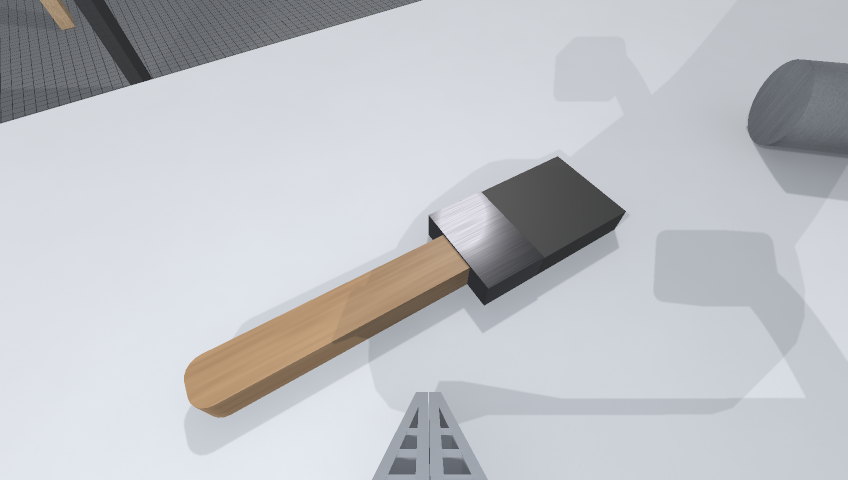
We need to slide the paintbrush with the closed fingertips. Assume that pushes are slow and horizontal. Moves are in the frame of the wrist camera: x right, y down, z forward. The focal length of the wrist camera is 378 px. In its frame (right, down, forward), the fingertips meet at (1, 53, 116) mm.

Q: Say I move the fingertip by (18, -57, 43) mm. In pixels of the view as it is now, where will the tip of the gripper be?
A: (469, 229)

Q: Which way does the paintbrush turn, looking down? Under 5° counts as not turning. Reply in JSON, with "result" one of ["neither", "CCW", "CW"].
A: {"result": "neither"}

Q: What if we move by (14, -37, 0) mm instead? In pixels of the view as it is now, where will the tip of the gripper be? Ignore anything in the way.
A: (472, 290)
